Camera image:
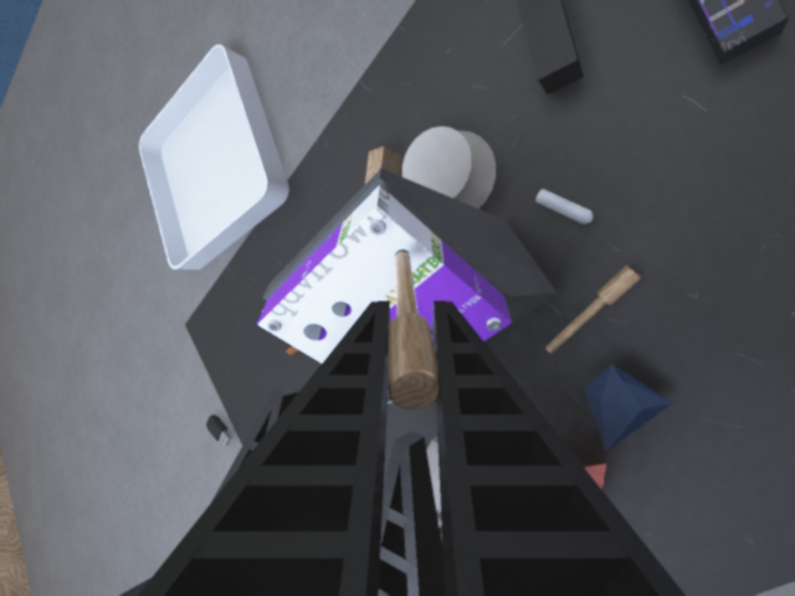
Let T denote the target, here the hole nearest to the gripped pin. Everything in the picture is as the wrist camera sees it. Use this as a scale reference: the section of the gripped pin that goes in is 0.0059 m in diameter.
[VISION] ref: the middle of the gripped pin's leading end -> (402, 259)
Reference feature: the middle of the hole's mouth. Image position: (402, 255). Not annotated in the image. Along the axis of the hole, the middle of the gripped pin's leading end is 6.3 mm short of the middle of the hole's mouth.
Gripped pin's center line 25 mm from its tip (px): (405, 291)
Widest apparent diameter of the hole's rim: 16 px
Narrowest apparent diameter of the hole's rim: 14 px
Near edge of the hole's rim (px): (402, 249)
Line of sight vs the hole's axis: 32°
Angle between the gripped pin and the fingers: 11°
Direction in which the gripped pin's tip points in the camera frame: [-0.06, -0.46, 0.89]
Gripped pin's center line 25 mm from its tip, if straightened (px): (400, 302)
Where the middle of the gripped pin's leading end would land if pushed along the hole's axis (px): (402, 250)
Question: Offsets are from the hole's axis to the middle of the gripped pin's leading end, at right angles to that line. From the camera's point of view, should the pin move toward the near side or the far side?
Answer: Toward the far side.
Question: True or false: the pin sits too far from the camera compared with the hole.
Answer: False
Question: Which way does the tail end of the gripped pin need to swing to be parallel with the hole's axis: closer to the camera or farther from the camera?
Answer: Farther
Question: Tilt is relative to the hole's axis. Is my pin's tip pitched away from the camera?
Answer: Yes.
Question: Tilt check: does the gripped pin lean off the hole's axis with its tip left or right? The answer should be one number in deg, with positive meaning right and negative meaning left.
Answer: -3
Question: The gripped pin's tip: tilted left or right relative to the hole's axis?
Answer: Left
